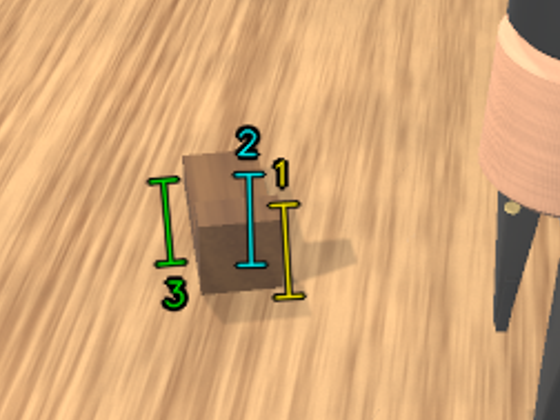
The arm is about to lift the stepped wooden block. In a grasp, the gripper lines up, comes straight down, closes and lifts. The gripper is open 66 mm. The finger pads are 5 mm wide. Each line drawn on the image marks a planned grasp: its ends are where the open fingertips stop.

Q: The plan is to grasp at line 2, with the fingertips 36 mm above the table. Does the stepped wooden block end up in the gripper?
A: Yes
